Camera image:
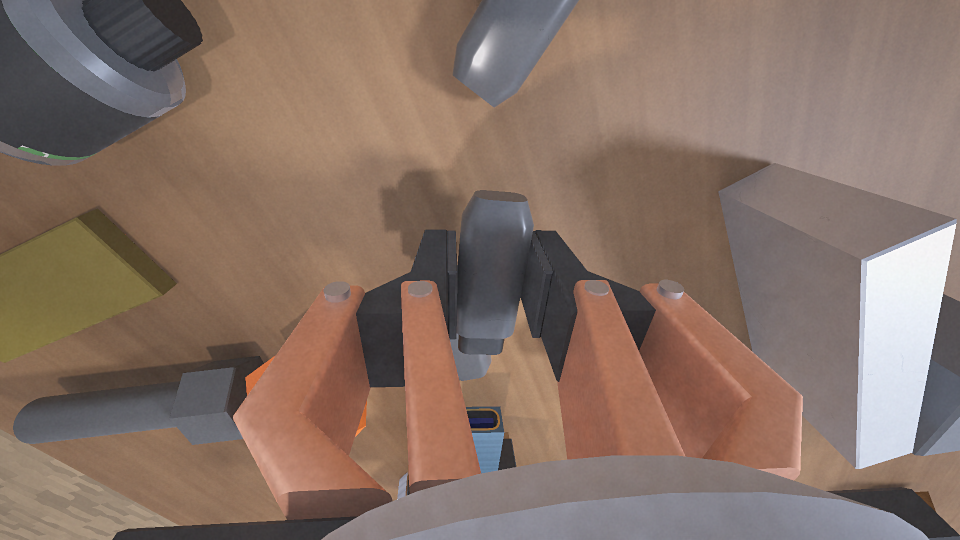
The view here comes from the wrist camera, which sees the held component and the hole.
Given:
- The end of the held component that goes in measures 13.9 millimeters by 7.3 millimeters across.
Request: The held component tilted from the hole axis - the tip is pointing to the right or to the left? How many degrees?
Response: Left, 1.9°
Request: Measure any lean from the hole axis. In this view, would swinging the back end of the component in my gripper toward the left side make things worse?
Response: No
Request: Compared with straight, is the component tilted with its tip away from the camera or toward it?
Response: It's tilted with its tip toward the camera.
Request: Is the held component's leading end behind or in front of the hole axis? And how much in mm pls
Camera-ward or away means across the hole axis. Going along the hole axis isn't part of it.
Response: In front, 4 mm
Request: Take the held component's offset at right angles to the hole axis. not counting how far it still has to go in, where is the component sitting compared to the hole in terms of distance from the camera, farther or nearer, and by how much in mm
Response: nearer, 4 mm
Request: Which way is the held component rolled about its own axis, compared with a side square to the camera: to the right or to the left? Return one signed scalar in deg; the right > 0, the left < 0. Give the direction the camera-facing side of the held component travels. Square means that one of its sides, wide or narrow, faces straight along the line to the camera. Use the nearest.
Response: +10.1
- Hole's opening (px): (479, 419)
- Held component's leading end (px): (480, 347)
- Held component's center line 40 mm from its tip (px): (496, 226)
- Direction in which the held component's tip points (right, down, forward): [-0.10, 0.88, 0.46]
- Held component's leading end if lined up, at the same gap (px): (487, 339)
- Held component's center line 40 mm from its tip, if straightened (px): (491, 229)
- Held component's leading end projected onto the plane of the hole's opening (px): (472, 427)
